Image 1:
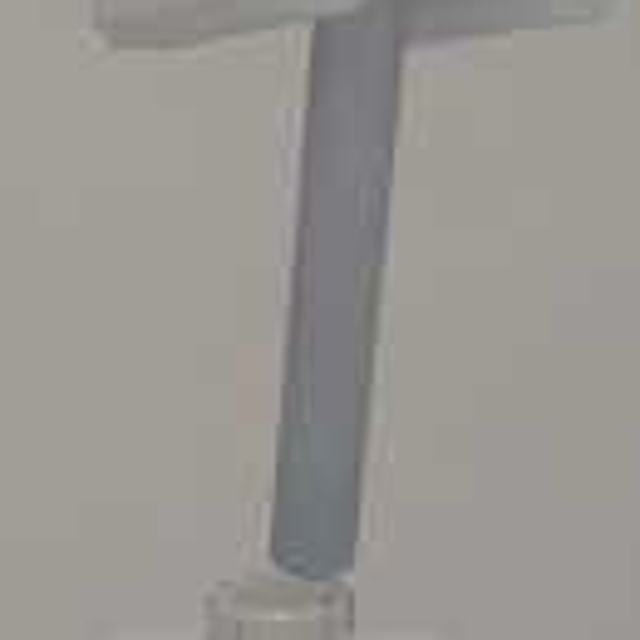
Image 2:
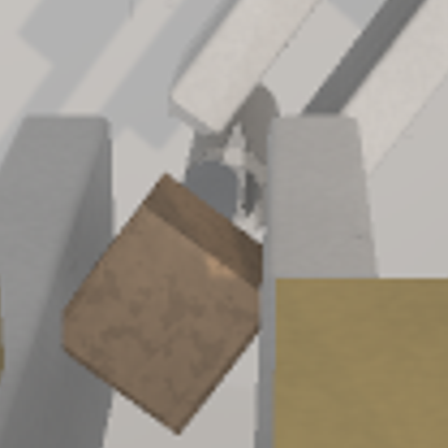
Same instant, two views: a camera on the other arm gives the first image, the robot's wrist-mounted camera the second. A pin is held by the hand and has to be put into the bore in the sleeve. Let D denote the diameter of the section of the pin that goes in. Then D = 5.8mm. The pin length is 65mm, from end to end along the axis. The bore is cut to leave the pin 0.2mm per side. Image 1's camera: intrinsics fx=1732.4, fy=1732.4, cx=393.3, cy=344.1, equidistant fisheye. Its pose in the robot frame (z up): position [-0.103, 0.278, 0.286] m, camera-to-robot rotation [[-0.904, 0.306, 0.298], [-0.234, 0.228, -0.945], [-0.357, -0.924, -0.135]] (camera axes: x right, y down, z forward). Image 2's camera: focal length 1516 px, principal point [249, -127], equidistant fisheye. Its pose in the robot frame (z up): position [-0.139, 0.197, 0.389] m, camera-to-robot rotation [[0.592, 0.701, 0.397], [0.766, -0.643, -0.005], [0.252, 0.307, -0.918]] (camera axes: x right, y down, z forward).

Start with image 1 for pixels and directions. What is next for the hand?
Tilt the pin's back end 5° to the left and 8° further from the camera, pivoting on its tip. Shift the pin 2.1 mm to the left. Then slide it straight in.

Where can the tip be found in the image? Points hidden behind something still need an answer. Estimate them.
[311, 563]

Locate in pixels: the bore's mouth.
[280, 591]

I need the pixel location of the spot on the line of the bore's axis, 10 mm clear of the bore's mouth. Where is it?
[278, 447]

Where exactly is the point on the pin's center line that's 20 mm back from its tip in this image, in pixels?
[336, 277]

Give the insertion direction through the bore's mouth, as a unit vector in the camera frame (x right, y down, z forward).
[0.00, 0.99, 0.16]

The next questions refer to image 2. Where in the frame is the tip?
[211, 188]

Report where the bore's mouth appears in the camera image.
[228, 195]

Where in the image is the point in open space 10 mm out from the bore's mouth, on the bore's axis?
[224, 225]

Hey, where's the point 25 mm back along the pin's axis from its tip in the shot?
[197, 224]

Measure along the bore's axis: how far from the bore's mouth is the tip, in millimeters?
2.0 mm

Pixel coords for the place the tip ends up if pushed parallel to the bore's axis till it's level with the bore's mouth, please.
[212, 182]

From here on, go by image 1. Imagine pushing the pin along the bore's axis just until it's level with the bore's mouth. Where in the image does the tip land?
[312, 592]

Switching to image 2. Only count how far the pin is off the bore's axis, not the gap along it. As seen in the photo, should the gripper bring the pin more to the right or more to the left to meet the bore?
It should bring it more to the right.
